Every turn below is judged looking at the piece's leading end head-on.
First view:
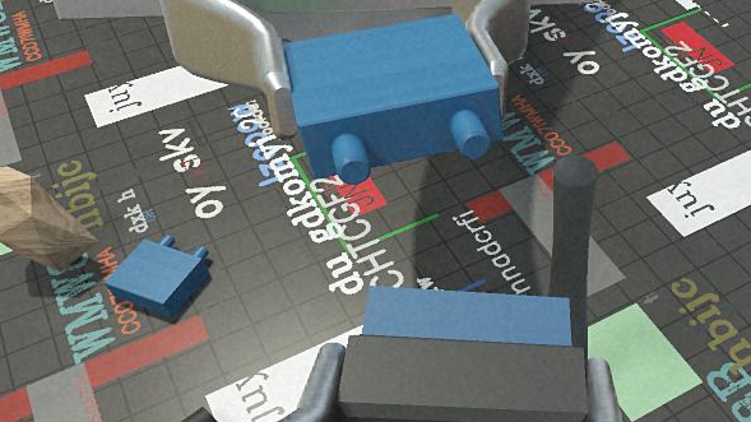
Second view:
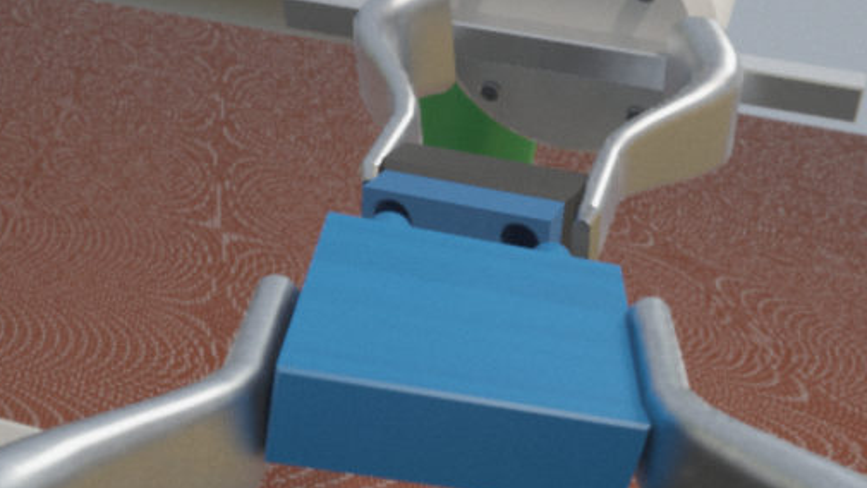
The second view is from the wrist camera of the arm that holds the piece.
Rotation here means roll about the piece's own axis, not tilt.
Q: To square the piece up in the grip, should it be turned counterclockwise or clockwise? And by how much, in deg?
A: 8° clockwise
